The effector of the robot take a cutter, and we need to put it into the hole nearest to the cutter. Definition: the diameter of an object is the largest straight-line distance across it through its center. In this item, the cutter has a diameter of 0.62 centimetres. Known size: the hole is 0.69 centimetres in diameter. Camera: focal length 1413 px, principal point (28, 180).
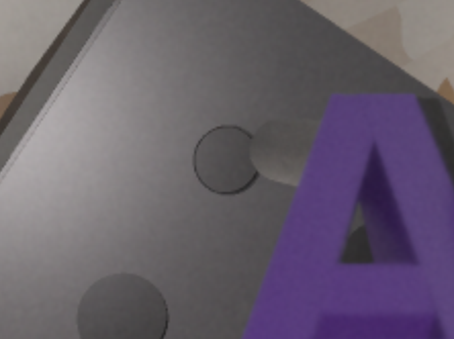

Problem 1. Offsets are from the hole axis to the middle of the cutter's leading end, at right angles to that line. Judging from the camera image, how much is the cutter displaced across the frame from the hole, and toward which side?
4.0 mm toward the right
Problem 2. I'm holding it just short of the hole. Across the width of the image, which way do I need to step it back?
To the left.
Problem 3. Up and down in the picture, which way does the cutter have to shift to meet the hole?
Down
